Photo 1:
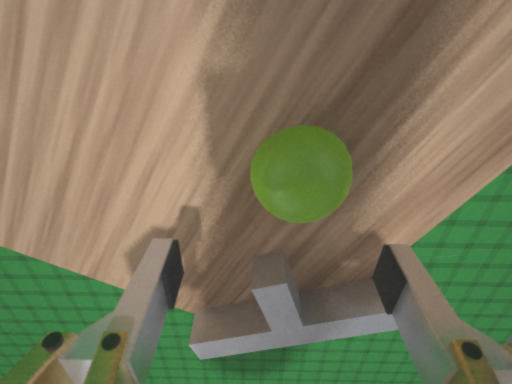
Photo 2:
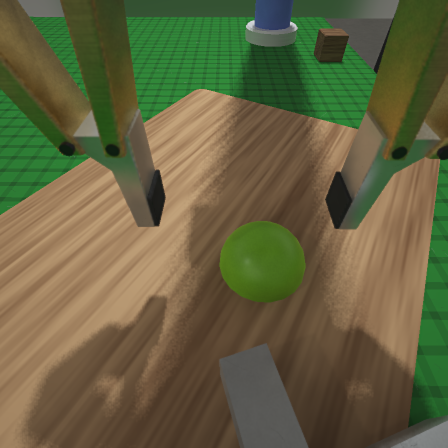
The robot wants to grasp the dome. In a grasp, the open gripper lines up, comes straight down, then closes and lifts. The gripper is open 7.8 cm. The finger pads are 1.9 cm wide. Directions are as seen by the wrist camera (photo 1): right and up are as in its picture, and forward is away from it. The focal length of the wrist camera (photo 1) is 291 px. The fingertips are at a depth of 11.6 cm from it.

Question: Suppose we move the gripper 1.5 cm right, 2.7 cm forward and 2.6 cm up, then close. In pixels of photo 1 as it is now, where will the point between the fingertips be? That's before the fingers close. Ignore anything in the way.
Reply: [305, 192]

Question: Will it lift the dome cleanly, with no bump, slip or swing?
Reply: No.

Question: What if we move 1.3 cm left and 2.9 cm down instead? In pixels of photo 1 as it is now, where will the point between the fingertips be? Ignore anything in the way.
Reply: [247, 331]

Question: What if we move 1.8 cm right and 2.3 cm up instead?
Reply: [324, 201]

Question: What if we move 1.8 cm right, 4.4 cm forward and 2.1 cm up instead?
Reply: [304, 202]

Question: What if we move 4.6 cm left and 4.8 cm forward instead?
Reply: [190, 239]

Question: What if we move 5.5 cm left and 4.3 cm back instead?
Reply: [73, 298]

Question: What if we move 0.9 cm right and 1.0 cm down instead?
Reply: [301, 284]

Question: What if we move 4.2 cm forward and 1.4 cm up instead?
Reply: [273, 215]

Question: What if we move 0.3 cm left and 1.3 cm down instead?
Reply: [272, 290]
